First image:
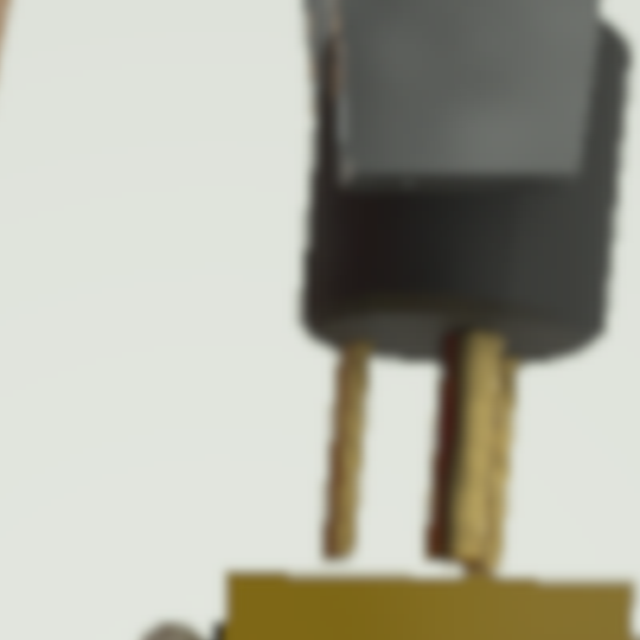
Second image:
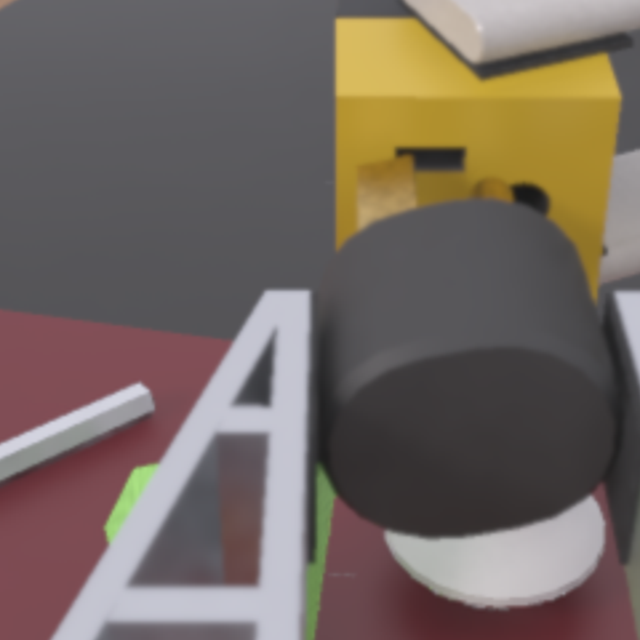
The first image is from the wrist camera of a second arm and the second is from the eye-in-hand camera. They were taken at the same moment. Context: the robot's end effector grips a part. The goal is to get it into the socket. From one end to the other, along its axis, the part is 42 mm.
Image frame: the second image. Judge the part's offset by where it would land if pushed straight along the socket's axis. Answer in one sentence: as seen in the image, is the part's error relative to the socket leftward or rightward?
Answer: Its error is leftward.
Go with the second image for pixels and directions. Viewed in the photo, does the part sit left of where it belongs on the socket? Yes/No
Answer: Yes
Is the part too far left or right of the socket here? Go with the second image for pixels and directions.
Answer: left
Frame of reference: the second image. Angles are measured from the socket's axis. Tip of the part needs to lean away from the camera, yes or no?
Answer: No
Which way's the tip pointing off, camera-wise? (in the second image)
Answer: Away from the camera.
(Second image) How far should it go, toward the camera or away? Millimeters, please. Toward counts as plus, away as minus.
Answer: -2.1 mm
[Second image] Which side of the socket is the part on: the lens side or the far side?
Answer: the lens side
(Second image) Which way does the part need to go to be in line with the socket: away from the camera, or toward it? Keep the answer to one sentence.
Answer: It needs to go away from the camera.
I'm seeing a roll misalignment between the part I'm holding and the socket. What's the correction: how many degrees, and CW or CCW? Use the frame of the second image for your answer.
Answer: 13° CW
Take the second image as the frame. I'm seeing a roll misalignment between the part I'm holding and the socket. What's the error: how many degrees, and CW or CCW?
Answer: 13° CCW
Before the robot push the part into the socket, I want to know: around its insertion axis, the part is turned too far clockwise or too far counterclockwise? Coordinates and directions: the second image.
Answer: Too far counterclockwise
